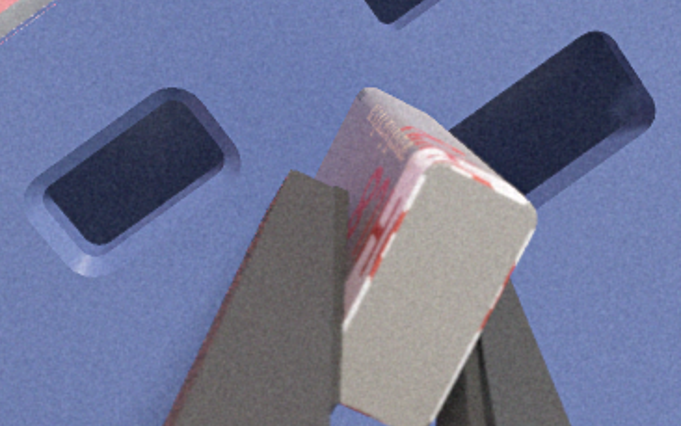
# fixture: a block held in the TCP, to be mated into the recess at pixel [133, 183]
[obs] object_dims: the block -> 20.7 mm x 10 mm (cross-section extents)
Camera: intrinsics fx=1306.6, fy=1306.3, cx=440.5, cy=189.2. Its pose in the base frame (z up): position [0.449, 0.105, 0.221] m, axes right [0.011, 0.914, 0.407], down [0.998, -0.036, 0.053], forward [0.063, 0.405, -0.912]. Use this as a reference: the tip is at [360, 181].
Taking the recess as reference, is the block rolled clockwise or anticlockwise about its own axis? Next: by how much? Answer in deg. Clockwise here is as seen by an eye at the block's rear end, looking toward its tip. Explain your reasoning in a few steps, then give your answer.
Across its tip, its midline runs from [319, 260] to [402, 101]
Matched to the recess, that would run from [288, 234] to [433, 127]
So it's rolled about 27° anticlockwise
Answer: 27 degrees anticlockwise

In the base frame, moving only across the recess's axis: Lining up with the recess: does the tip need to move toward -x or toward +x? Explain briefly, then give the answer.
Move to the right ≈ -26.8 mm, along [-0.02, 0.96, 0.27]
Move toward the bottom of the picture ≈ 3.1 mm, along [0.98, 0.07, -0.19]
x: -26.8 × -0.02 + 3.1 × 0.98 = 3.6 mm
Answer: +x

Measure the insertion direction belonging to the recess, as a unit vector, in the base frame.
[-0.20, 0.26, -0.95]

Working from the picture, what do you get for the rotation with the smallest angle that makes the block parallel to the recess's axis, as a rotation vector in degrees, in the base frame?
[1, 4, 1]

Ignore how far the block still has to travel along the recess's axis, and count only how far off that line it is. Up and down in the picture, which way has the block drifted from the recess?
Up

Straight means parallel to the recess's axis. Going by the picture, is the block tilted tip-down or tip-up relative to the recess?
tip-down

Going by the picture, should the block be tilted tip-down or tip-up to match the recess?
tip-up

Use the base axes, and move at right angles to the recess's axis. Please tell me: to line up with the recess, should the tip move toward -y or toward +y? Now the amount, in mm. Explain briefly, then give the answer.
Move to the right ≈ -26.8 mm, along [-0.02, 0.96, 0.27]
Move toward the bottom of the picture ≈ 3.1 mm, along [0.98, 0.07, -0.19]
y: -26.8 × 0.96 + 3.1 × 0.07 = -25.5 mm
Answer: 25.5 mm -y

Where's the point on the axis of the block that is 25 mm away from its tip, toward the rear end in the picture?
[387, 228]

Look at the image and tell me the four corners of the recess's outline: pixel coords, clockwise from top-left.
[32, 200], [176, 96], [232, 167], [90, 268]

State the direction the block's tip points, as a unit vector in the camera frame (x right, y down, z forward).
[-0.16, -0.19, 0.97]

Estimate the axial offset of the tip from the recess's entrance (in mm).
14.8

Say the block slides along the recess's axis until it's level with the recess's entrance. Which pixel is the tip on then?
[350, 151]

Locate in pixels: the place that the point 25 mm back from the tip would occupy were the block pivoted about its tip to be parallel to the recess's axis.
[384, 245]

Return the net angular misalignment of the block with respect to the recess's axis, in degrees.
4
